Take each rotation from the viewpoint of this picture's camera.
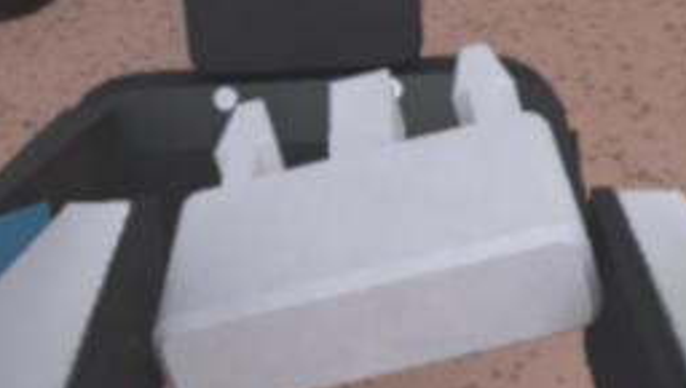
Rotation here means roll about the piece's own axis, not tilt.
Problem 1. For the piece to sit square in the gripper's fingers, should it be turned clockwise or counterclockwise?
Clockwise
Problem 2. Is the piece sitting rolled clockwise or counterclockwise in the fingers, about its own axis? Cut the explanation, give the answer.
Counterclockwise
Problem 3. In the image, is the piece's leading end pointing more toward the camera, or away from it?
Away
